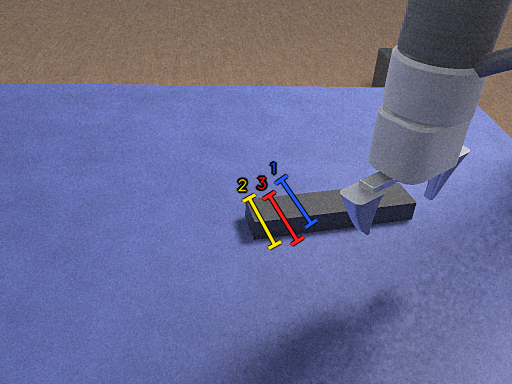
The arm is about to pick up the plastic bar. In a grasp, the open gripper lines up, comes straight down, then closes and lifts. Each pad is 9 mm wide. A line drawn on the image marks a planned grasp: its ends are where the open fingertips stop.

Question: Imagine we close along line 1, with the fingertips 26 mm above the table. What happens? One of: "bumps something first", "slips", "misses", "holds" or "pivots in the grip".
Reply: misses

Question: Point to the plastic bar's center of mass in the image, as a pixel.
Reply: (330, 209)
